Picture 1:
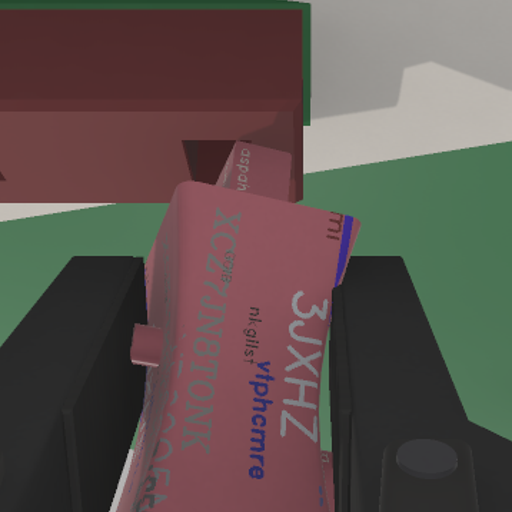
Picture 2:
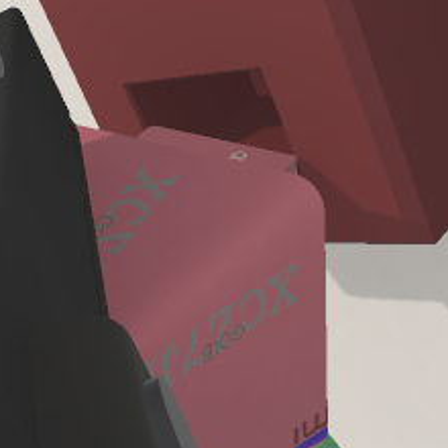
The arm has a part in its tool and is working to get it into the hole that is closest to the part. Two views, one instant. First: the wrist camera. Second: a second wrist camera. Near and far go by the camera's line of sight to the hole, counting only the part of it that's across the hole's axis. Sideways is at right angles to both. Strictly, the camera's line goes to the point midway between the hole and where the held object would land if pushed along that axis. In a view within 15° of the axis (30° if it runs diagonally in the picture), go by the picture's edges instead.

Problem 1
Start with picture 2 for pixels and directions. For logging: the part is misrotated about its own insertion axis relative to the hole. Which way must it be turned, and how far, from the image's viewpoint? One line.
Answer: counterclockwise 18.2 degrees
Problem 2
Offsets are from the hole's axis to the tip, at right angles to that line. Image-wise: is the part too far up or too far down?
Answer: Too far down
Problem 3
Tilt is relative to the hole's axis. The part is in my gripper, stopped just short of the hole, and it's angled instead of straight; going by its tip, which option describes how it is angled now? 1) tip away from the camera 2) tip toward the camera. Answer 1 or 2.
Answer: 1
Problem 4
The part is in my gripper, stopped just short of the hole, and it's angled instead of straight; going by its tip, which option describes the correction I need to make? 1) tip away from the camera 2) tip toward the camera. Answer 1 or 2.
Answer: 2
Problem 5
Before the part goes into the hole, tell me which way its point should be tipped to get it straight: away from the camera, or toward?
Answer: Toward
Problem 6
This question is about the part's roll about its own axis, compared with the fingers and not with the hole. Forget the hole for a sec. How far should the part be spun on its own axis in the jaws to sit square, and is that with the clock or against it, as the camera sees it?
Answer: 18.4 degrees against the clock
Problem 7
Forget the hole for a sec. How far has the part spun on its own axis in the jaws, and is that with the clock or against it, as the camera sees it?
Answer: 18.4 degrees with the clock
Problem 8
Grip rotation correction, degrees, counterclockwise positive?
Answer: +18.4°
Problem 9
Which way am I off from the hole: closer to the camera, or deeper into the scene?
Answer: Deeper into the scene.
